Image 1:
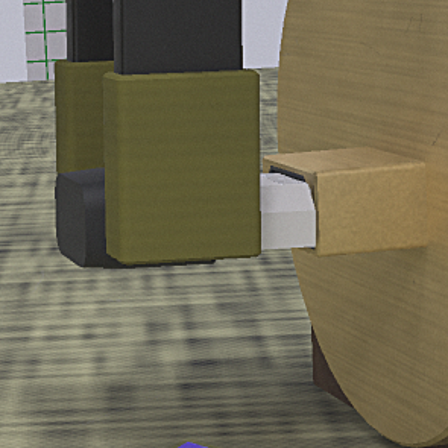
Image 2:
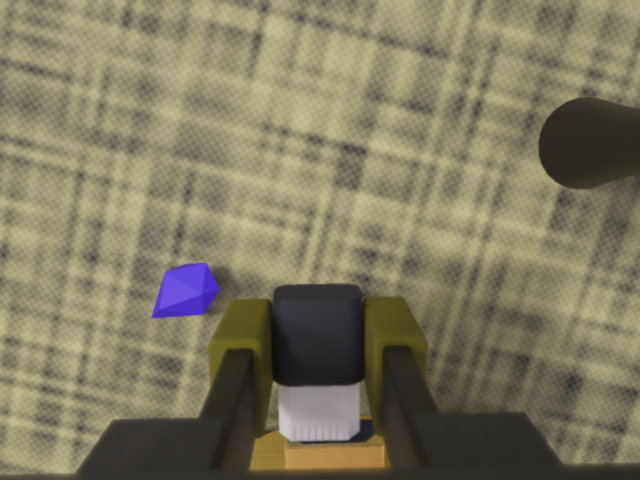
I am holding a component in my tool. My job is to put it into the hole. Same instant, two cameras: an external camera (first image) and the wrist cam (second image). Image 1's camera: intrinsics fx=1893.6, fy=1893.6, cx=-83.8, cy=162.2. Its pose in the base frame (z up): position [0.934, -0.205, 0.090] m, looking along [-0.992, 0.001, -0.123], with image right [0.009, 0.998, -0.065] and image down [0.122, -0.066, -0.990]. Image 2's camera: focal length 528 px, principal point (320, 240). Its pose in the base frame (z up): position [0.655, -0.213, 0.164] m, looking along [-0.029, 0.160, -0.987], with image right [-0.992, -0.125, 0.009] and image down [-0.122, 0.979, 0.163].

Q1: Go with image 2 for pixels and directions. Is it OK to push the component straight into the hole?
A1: Not yet. Move the component 3 mm to the right. Then slide it straight in.
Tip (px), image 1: (294, 207)
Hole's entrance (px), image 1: (288, 204)
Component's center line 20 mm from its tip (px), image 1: (168, 214)
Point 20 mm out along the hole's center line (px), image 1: (164, 216)
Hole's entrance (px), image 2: (333, 431)
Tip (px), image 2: (319, 430)
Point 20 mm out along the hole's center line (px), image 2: (331, 353)
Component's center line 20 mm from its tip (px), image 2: (318, 353)
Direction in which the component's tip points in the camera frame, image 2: [0.01, 0.98, 0.20]
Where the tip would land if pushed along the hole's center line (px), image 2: (319, 432)
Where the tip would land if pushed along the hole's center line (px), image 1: (296, 207)
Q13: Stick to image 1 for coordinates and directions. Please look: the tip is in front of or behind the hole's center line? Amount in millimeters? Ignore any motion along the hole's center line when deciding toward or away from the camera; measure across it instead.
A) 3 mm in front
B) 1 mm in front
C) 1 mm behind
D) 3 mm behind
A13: A
